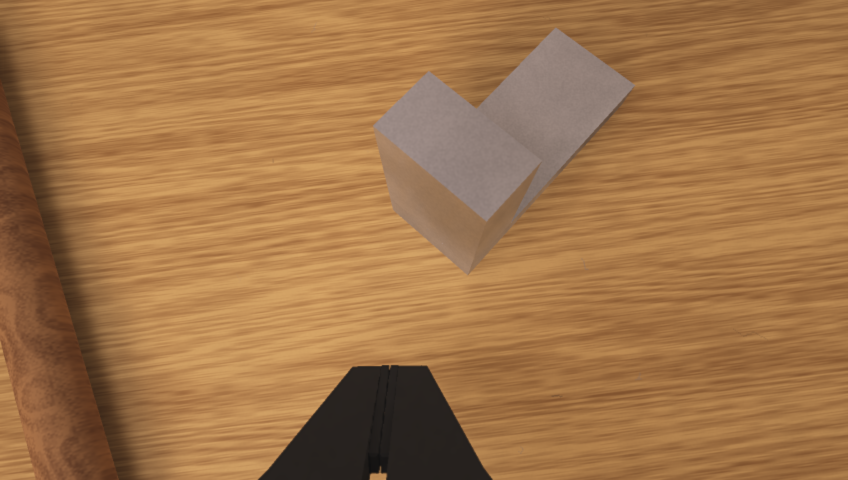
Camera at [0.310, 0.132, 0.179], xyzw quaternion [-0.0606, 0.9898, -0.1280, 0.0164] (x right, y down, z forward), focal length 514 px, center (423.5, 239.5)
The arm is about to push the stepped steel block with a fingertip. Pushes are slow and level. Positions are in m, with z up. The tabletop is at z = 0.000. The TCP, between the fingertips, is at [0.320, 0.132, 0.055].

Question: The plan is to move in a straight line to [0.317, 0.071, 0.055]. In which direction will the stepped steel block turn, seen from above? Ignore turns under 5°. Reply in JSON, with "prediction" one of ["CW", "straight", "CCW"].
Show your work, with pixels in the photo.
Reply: The push goes from [390, 372] to [435, 136].
In the photo, it goes mostly up.
The center of mass is at [488, 161]. Projected to the push's height, it's at [501, 112].
The push's line passes left of the center of mass.
Pushing up, left of the center of mass, turns it clockwise.
Answer: {"prediction": "CW"}
